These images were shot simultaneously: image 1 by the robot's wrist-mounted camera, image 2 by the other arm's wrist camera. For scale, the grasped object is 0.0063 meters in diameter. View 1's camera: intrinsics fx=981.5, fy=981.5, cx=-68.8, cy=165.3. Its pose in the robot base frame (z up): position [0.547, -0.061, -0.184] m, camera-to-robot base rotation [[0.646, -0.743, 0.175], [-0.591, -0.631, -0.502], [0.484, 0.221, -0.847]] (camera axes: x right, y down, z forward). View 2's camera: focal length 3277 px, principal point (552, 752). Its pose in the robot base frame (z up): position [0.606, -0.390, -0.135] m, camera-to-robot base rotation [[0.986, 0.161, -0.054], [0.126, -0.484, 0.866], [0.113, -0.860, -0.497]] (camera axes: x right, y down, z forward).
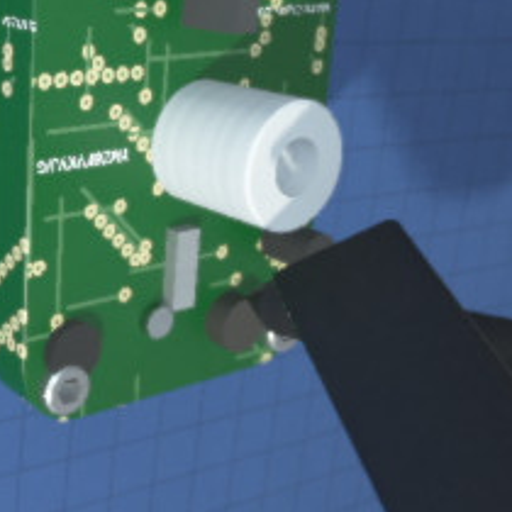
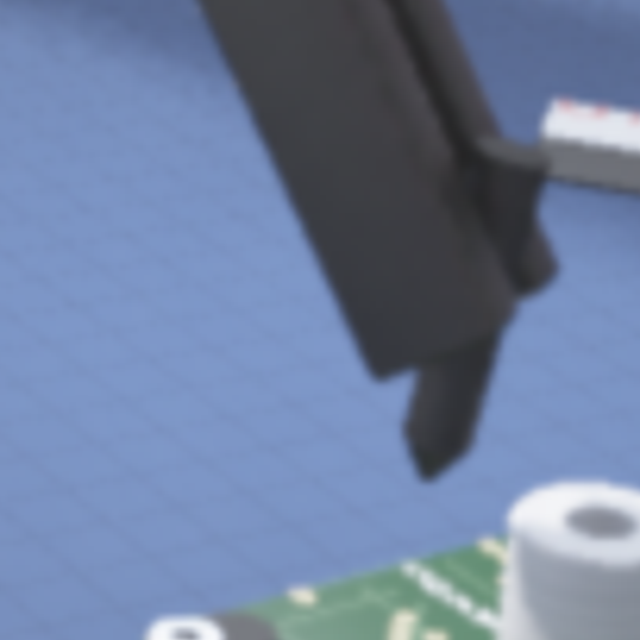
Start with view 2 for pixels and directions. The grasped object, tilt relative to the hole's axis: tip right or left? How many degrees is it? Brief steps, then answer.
Tip at (425, 480)
20 mm back along its center line: (485, 259)
If it were straight, that would be at (448, 258)
The difference has a component of 36.1 px right
At about 12.34 px/mm, that's 36.1 / 12.34 = 2.9 mm
Its tail end leans asin(2.9 / 20) = 8° that way, so its tip points left
Answer: 8° left
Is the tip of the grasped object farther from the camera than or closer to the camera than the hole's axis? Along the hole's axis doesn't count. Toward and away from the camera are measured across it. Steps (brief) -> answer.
View 2: tip at (425, 480), hole at (600, 522)
View 1: tip at (251, 297), hole at (297, 167)
Let g be the gap along the axis, d the offset away from view 2's camera, and s the offset to the right in view 2
s ≈ -15.1 mm
In view 2 it looks 1.5 mm out along the axis: 0.9 g + 0.43 d + 0.01 s = 1.5
In view 1 it looks -0.4 mm out along the axis: 0.78 g - 0.57 d + 0.26 s = -0.4
Solving: g = 2.9 mm, d = -2.2 mm
Answer: closer
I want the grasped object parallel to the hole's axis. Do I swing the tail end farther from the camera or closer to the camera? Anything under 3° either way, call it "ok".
closer
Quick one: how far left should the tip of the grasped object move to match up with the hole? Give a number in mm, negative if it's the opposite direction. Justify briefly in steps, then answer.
Tip at (425, 480), hole at (600, 522)
Gap along the axis ≈ 2.9 mm
Pushed straight in, it lands at (422, 512)
Its miss has a component of 178.2 px left
Scale that way ≈ 11.8 px/mm
Offset = 178.2 / 11.8 = 15.1 mm
Answer: -15.1
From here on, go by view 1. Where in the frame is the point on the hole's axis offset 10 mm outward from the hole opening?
(376, 189)
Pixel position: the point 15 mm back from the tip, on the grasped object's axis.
(379, 327)
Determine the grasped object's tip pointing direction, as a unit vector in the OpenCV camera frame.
[-0.52, -0.07, 0.85]
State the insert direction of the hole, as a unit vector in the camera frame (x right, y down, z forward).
[-0.48, -0.22, 0.85]
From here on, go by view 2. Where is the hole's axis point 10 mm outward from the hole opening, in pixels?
(615, 415)
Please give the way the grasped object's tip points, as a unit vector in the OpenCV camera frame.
[-0.26, 0.86, 0.43]
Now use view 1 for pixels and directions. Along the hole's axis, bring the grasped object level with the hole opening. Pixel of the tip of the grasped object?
(231, 288)
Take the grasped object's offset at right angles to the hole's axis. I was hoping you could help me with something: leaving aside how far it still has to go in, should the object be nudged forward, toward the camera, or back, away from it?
back
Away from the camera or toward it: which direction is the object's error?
Toward the camera.
